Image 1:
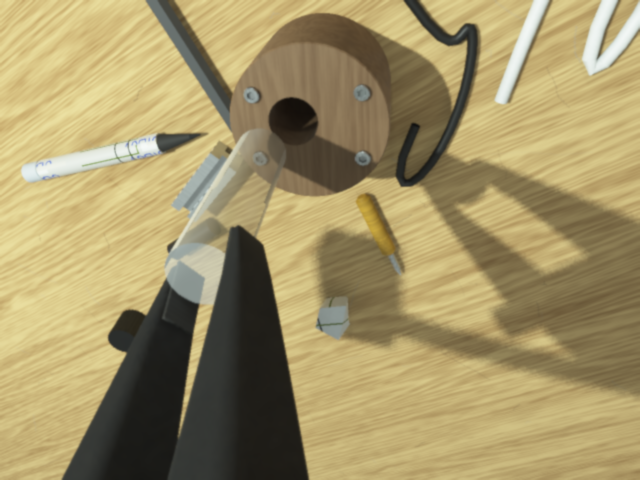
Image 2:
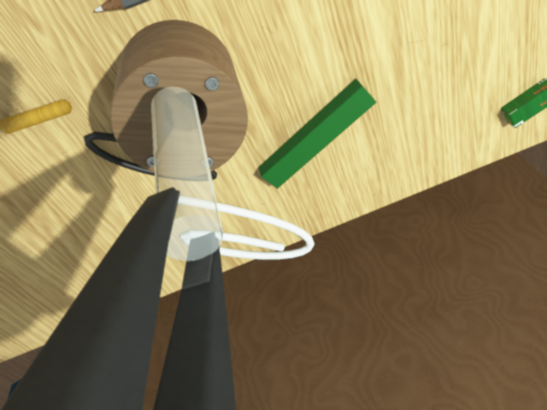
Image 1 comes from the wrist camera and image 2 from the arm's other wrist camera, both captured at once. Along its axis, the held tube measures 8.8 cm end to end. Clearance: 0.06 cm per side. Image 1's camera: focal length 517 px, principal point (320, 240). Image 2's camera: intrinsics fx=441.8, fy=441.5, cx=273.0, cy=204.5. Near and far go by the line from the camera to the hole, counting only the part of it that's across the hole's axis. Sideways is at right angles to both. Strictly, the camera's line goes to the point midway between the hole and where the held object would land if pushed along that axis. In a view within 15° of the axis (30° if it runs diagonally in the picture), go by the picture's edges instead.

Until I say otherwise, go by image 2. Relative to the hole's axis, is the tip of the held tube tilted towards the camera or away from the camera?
towards
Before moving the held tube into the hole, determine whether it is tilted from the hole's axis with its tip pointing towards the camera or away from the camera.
towards
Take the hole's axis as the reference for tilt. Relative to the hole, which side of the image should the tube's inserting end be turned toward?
Right
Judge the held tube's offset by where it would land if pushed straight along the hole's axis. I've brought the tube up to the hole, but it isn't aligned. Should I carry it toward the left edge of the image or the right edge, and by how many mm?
The right edge, 5.5 mm
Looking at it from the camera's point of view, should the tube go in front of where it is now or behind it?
behind
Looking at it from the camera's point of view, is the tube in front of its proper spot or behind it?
front
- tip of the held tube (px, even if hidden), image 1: (262, 151)
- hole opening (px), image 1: (293, 121)
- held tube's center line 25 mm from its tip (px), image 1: (249, 177)
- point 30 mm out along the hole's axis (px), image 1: (280, 151)
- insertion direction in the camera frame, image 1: [0.12, -0.56, 0.82]
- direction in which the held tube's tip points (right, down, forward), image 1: [0.09, -0.53, 0.84]
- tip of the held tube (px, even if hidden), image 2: (174, 106)
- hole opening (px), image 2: (185, 112)
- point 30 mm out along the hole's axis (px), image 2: (188, 142)
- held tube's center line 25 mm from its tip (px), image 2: (177, 134)
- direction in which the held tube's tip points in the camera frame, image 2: [-0.23, -0.65, 0.73]
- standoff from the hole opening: 16.3 mm
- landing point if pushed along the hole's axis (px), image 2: (173, 91)
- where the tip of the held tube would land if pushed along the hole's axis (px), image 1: (269, 135)
